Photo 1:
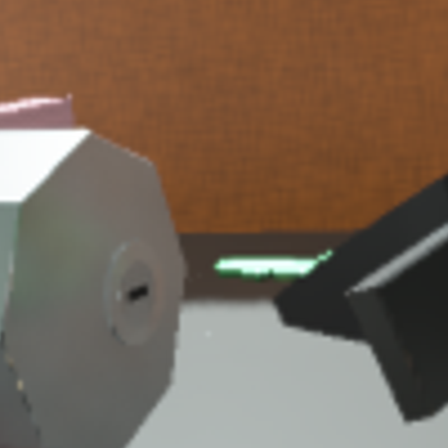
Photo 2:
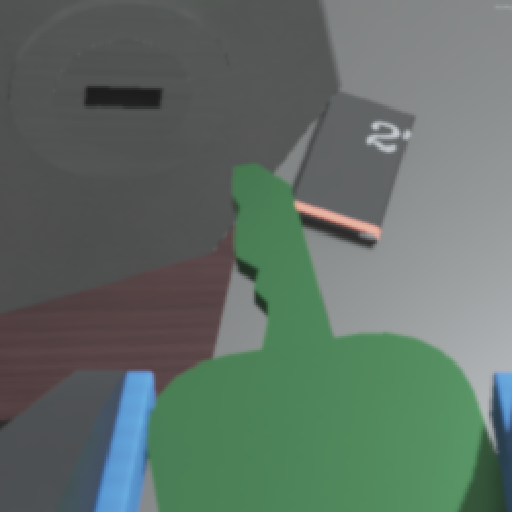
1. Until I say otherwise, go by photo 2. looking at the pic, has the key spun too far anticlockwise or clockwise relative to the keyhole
anticlockwise

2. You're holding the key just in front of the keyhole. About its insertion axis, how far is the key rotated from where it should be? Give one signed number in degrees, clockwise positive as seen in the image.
-12°

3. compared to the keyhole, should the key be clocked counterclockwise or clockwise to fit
clockwise

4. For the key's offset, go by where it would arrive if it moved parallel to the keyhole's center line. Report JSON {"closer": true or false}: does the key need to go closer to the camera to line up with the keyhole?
{"closer": false}

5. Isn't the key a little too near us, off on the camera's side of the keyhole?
Yes

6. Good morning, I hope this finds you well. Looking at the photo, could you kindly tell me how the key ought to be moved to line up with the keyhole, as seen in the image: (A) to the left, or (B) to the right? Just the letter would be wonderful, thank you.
A

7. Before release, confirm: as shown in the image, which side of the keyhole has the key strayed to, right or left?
Right
